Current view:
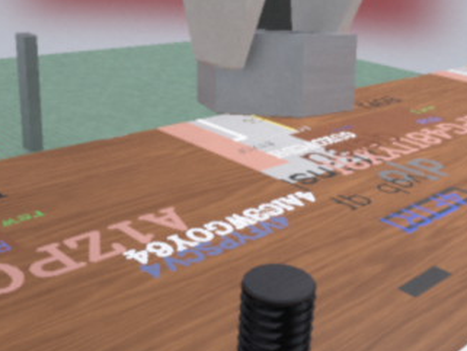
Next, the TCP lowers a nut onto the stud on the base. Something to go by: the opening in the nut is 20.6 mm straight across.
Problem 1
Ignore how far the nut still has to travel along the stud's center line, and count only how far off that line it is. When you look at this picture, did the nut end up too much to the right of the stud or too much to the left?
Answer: left
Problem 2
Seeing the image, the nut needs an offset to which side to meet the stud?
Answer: The right
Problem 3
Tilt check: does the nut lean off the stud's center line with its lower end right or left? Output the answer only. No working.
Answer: right
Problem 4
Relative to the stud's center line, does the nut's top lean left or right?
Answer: left
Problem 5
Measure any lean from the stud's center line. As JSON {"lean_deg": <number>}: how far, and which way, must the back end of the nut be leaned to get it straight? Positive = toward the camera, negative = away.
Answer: {"lean_deg": 7}
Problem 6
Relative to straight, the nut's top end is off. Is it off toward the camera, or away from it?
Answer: away
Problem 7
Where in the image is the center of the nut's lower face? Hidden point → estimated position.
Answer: x=273, y=106
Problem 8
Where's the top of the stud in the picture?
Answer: x=279, y=280
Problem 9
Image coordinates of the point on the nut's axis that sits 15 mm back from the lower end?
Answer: x=275, y=40
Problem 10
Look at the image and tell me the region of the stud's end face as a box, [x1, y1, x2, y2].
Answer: [244, 263, 314, 300]
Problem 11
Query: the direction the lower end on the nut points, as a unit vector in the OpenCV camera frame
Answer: [-0.02, 0.97, 0.23]
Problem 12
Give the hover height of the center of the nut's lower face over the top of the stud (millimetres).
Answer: 45.5 mm
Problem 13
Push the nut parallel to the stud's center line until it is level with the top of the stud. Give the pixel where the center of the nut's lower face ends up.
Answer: x=260, y=278
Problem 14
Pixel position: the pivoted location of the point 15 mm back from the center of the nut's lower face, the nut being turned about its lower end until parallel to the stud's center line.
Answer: x=278, y=41
